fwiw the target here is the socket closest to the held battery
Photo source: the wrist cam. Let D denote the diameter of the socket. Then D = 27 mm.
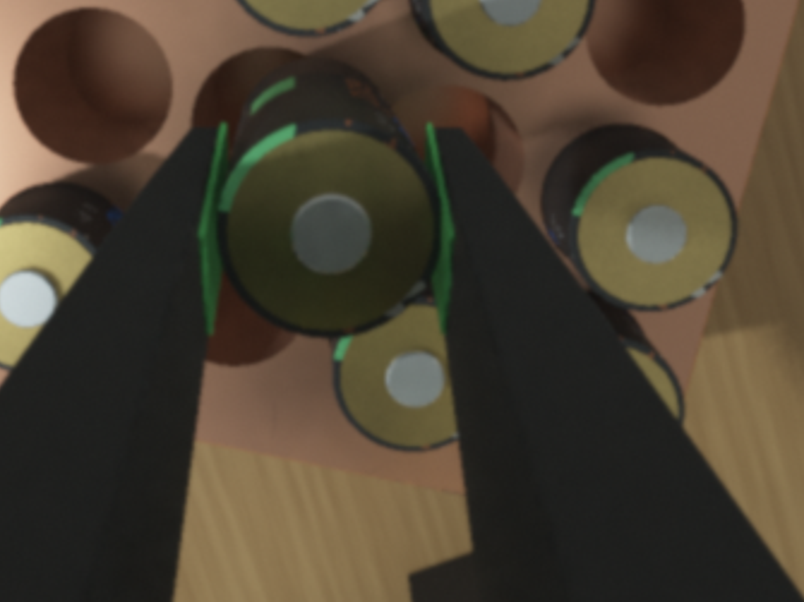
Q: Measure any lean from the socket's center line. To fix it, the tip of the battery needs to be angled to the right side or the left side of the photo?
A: It needs to be angled to the right side.

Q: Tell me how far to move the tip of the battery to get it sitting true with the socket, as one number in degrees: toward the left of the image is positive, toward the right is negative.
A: -2°

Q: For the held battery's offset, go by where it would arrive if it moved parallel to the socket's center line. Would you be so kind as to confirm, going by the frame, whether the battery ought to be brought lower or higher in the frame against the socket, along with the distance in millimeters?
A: Higher, 1 mm

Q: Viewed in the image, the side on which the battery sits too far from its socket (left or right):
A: Right

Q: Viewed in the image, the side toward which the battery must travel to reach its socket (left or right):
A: Left
